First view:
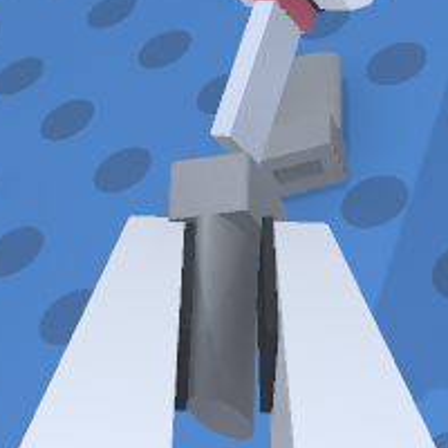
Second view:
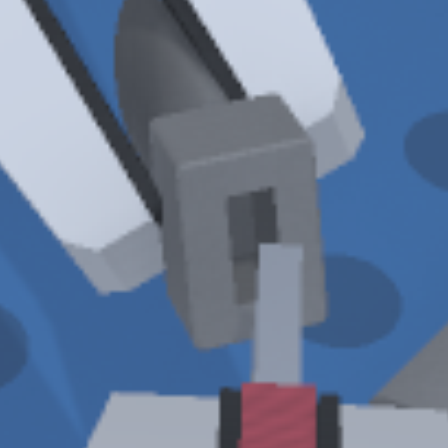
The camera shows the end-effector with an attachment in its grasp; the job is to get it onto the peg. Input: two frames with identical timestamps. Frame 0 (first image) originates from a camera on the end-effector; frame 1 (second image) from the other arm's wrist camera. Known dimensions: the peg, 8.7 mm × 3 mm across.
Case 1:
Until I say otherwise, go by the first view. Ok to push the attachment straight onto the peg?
Not yet. Tilt the attachment's rear end 14.4° left and 10.3° to the far side, pivoting on its leading end. Turn it 8.6° counterclockwise, as seen from its rear end. Move the attachment 0.0007 m left and 0.0020 m to the far side. Then push it straight on.

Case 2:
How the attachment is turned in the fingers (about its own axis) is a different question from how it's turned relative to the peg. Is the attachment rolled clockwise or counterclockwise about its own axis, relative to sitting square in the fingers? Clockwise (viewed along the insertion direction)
Counterclockwise

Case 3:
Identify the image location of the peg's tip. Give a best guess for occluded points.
(234, 150)

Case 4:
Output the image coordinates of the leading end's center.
(229, 183)

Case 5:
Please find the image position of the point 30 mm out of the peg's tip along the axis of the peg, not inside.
(162, 368)

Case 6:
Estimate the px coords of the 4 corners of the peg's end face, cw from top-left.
(209, 134), (229, 136), (259, 164), (240, 163)

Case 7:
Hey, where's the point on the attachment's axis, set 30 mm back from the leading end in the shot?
(221, 411)

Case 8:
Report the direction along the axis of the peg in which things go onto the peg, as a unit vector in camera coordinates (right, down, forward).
[0.27, -0.87, 0.41]

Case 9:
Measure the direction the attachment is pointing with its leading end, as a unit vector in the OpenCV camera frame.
[-0.01, -0.84, 0.54]

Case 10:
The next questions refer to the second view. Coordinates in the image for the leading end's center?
(254, 246)

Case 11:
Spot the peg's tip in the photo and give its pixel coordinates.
(276, 297)

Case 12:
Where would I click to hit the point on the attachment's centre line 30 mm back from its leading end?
(152, 81)

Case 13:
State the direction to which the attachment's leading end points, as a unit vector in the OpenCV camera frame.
[0.34, 0.38, -0.86]

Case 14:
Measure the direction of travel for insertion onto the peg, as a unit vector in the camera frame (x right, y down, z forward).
[0.04, 0.38, -0.92]

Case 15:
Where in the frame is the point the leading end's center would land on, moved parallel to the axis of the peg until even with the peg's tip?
(253, 280)

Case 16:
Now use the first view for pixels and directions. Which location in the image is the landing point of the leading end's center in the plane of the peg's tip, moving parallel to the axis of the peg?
(241, 146)
